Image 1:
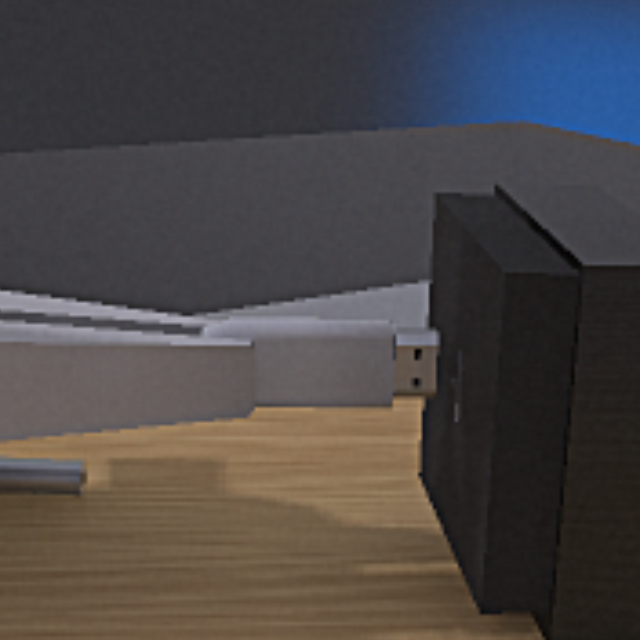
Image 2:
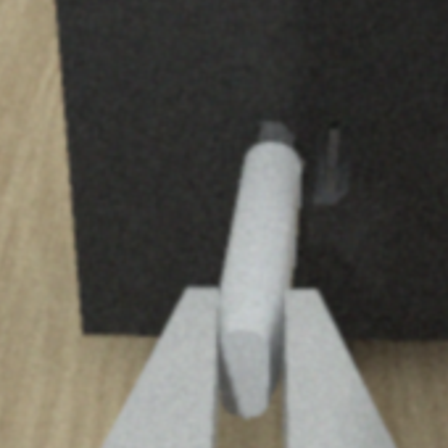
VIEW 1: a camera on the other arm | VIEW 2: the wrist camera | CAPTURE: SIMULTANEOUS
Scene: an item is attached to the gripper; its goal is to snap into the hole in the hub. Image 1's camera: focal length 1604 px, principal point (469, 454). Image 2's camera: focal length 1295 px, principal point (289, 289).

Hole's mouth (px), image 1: (459, 387)
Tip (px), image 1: (437, 365)
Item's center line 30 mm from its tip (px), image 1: (290, 363)
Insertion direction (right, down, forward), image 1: [0.98, 0.00, 0.20]
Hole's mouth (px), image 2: (332, 163)
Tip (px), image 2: (277, 162)
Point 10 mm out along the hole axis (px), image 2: (335, 199)
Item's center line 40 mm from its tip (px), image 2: (250, 334)
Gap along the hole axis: 3.2 mm
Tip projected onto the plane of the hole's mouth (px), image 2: (277, 151)
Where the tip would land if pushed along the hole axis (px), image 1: (452, 365)

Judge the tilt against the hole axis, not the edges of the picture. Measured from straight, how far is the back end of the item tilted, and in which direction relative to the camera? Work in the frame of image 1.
5.4°, away from the camera

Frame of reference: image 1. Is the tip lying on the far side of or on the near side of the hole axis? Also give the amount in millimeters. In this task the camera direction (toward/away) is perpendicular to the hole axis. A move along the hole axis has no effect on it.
Far side, 7.5 mm

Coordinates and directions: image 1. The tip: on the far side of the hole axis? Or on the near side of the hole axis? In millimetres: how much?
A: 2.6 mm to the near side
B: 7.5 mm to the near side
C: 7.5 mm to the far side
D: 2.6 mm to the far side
C
